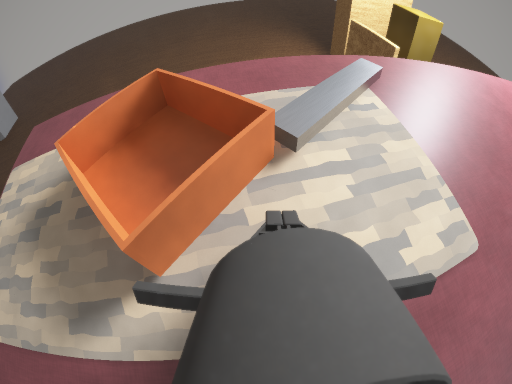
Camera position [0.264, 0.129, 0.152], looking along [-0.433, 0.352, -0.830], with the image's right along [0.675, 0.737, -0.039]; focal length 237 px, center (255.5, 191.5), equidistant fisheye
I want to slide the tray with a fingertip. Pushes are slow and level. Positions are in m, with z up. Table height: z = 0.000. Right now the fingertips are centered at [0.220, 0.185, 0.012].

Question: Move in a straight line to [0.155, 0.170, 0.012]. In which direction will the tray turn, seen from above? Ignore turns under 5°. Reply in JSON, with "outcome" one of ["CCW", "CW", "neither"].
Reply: {"outcome": "neither"}

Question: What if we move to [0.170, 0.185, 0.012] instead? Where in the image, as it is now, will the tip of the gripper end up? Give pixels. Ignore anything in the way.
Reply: [233, 178]

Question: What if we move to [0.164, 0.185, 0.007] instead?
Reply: [228, 177]
